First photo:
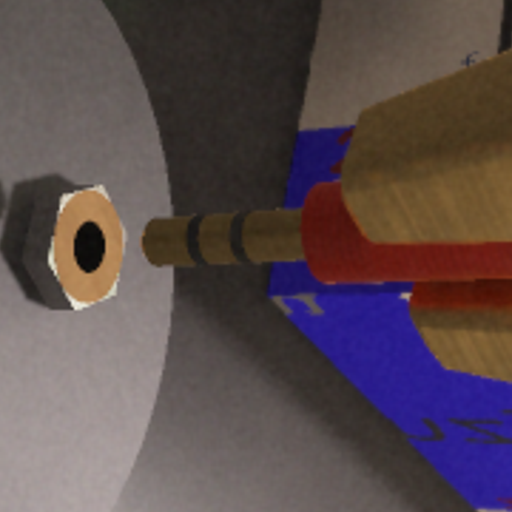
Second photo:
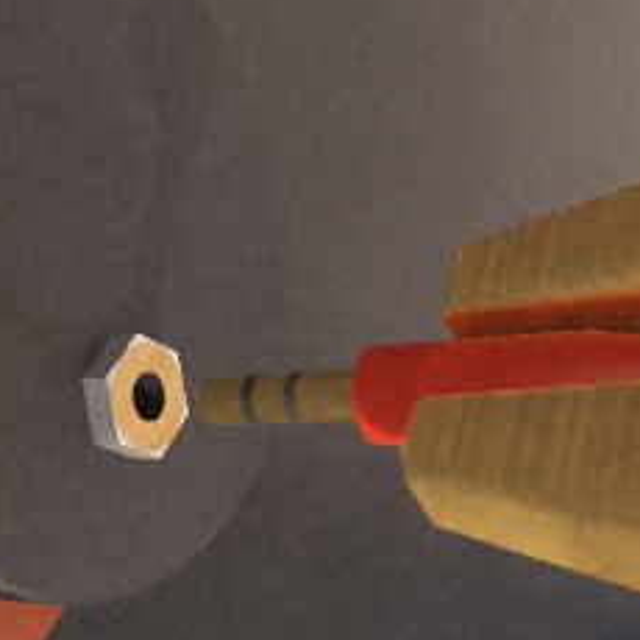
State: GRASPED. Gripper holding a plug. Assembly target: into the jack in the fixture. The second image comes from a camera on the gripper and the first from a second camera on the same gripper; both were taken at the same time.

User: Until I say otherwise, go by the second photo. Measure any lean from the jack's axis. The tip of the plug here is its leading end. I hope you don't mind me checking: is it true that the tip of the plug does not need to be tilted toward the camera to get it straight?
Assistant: Yes

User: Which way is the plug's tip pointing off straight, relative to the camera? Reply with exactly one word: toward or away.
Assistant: toward

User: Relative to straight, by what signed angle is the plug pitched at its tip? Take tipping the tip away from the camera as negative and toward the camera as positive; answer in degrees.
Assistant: +3°
